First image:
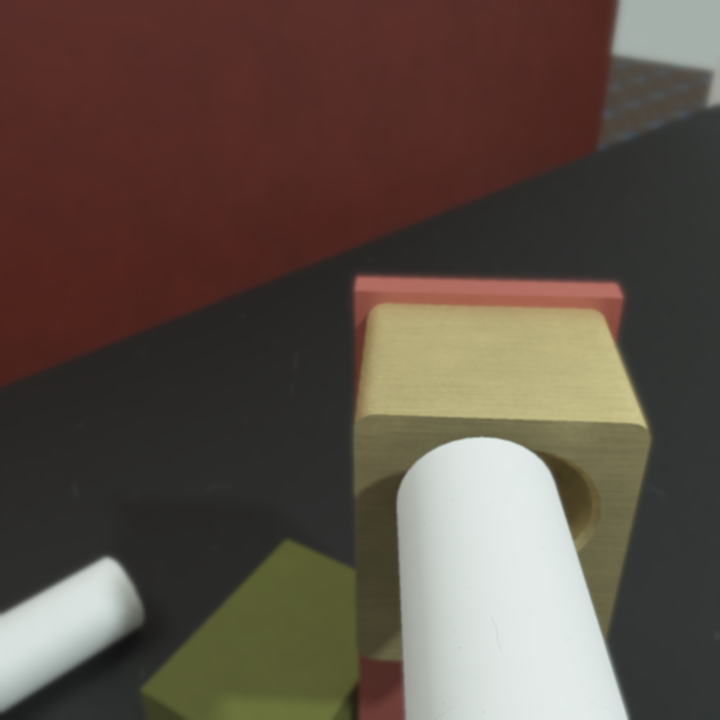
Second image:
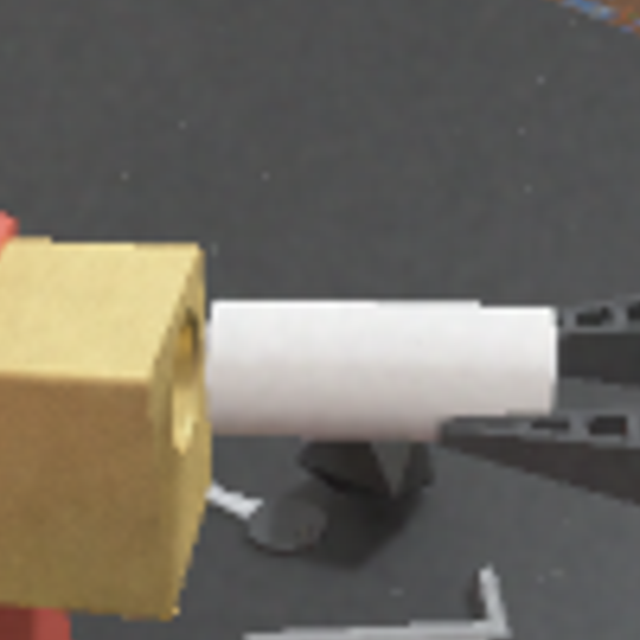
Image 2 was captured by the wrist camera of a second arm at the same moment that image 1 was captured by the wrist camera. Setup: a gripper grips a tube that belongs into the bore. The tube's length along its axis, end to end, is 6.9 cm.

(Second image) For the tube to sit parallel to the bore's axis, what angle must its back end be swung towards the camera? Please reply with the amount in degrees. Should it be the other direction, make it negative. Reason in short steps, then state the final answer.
If it were straight, the tube would be seen about 80° from end-on
It's seen about 82° from end-on
Its back end leans 82 - 80 = 2° farther from the camera, so its leading end points closer to the camera
So: +2

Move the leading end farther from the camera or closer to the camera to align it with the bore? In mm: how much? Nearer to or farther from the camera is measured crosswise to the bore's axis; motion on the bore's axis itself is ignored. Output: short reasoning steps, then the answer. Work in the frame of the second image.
The second image: leading end at (216, 367), bore at (186, 379)
The first image: leading end at (476, 502), bore at (518, 514)
Let g be the gap along the axis, d the offset away from the second image's camera, and s the offset downward in the second image
s ≈ -3.1 mm
In the second image it looks 6.0 mm out along the axis: 0.98 g + 0.19 d = 6.0
In the first image it looks -7.0 mm across the axis (right is positive): 0.69 d - 0.72 s = -7.0
Solving: g = 8.7 mm, d = -13.4 mm
So: Farther, 13.4 mm

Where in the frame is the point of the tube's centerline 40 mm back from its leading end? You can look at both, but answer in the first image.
(509, 693)

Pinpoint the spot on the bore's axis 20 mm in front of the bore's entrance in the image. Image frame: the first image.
(529, 593)

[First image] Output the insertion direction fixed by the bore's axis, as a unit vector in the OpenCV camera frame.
[0.06, -0.52, 0.85]

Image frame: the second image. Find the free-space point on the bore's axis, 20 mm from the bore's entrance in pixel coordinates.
(277, 386)

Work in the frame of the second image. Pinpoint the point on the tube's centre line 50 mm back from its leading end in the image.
(457, 373)

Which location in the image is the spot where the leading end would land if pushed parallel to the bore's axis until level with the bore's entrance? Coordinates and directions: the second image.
(175, 364)

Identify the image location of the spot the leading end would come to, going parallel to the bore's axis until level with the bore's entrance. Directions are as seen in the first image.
(473, 471)

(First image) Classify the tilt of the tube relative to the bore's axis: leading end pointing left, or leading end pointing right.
Left
